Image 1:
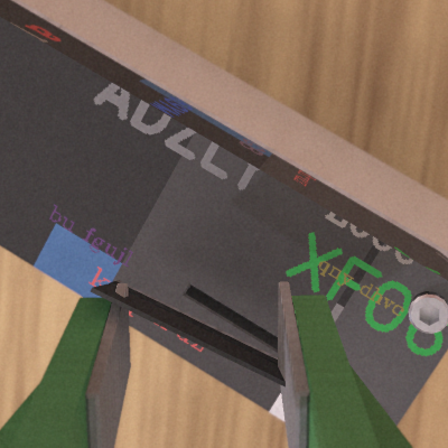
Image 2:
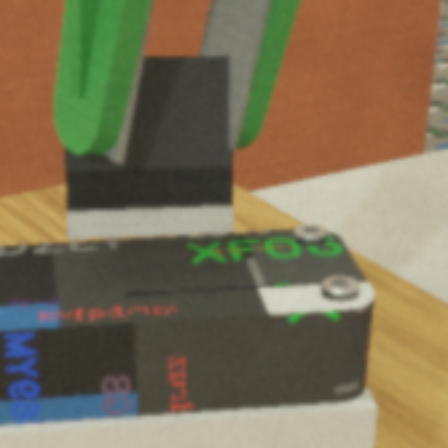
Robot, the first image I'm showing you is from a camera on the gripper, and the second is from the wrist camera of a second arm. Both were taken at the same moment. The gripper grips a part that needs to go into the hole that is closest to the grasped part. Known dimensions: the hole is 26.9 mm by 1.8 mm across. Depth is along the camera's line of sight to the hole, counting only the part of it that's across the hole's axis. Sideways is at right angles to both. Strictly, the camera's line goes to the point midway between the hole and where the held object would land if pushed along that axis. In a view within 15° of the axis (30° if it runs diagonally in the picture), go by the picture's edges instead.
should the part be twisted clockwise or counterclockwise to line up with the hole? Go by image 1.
clockwise
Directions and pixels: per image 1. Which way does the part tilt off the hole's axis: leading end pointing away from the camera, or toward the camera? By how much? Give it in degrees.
18 degrees away
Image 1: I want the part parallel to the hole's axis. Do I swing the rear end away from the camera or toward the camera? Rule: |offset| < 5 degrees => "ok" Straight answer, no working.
away
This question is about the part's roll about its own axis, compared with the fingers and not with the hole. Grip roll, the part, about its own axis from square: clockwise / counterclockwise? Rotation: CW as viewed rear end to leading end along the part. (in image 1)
clockwise
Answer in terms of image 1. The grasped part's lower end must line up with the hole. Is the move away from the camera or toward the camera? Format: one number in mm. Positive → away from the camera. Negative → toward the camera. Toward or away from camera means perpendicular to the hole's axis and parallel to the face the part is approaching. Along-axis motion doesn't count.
1
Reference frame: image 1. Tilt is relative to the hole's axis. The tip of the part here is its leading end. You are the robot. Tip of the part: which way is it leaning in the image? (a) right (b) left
b
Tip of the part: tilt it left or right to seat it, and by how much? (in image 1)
Right by 2°
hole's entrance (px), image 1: (260, 334)
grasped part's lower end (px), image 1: (197, 321)
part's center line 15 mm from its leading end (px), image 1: (193, 330)
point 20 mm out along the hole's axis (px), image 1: (239, 386)
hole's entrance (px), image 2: (211, 288)
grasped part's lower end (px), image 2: (151, 235)
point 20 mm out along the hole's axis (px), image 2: (213, 166)
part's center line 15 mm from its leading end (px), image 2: (149, 134)
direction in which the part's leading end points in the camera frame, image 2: [0.03, 0.96, 0.28]
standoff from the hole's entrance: 9 mm
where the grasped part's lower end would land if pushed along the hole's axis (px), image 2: (152, 291)
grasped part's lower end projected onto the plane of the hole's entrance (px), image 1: (209, 301)
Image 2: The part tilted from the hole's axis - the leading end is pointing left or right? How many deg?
1 degree right
